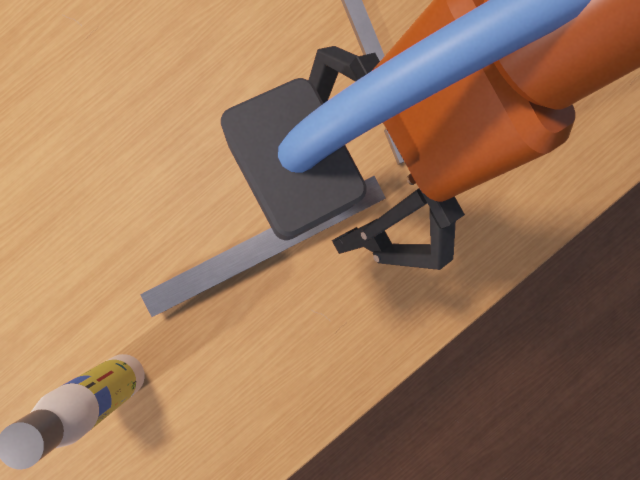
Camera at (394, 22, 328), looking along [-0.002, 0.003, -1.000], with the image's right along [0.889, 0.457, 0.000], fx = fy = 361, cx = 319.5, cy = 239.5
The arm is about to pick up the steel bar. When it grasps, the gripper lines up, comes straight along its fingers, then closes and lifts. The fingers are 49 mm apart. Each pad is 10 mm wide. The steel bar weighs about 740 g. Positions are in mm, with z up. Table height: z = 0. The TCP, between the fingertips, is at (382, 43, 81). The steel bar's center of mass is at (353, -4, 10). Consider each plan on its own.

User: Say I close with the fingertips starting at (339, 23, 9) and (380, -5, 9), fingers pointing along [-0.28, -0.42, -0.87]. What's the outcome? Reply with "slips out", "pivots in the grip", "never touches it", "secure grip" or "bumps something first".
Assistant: secure grip

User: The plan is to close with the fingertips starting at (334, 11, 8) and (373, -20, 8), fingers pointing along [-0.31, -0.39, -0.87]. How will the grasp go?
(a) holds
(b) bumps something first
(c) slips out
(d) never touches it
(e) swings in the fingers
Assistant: a
